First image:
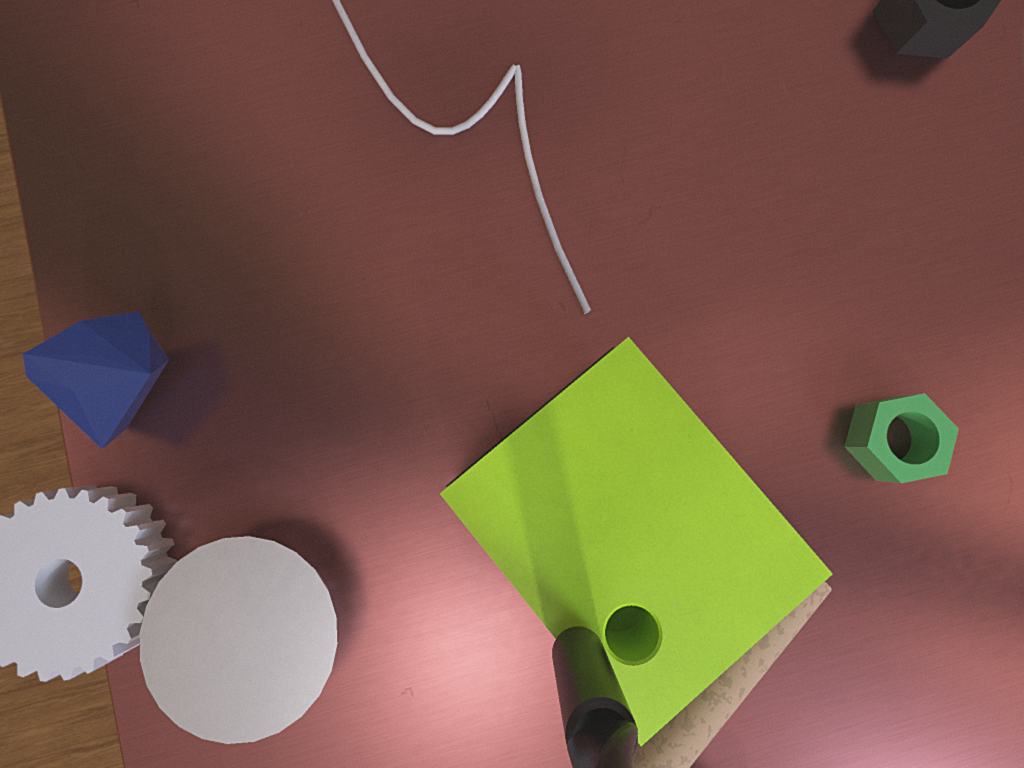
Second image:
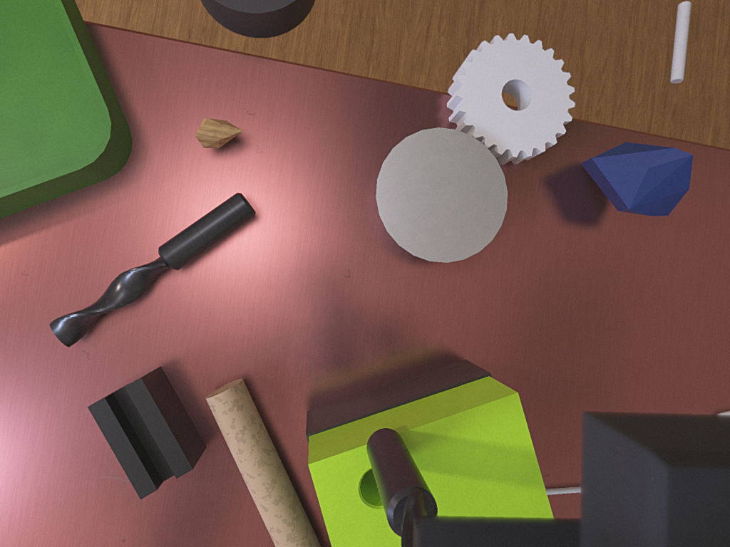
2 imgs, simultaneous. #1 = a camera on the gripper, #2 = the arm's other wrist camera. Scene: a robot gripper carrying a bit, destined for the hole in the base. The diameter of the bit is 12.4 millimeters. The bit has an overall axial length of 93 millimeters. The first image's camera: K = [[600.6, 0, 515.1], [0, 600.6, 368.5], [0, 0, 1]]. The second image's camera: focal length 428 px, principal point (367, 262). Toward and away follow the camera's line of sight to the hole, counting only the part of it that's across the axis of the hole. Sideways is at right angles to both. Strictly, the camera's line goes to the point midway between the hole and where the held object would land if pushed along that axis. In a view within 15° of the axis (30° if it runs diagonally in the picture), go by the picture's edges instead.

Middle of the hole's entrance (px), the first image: (632, 634)
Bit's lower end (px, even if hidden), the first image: (577, 651)
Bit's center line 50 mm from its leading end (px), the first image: (609, 764)
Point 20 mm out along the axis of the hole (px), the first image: (651, 665)
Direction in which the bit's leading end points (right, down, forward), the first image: [0.00, 0.12, 0.99]
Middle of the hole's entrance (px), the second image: (379, 487)
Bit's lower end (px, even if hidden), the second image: (384, 445)
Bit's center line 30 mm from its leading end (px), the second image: (403, 490)
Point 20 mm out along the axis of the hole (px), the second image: (390, 521)
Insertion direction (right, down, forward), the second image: [-0.13, 0.03, 0.99]
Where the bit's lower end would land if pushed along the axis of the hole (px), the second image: (384, 445)
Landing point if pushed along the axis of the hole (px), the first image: (577, 651)
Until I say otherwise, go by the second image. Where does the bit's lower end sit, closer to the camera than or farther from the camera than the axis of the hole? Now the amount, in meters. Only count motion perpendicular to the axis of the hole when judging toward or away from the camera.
Closer, 0.012 m
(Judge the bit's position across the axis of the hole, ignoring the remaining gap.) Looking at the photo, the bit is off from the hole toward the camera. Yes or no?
Yes
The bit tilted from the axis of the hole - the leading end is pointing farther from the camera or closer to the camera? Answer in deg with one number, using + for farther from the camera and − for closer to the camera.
0.0
